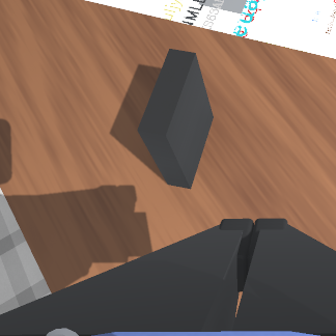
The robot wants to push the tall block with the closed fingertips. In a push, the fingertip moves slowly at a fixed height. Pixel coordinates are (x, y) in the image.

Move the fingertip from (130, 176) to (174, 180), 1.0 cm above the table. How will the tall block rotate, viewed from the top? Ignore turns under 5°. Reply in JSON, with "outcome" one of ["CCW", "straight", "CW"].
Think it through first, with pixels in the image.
In the image, it goes mostly right.
The center of mass is at (180, 122). Projected to the push's height, it's at (188, 142).
The push's line passes below the center of mass.
Pushing right, below the center of mass, turns it counterclockwise.
Answer: {"outcome": "CCW"}
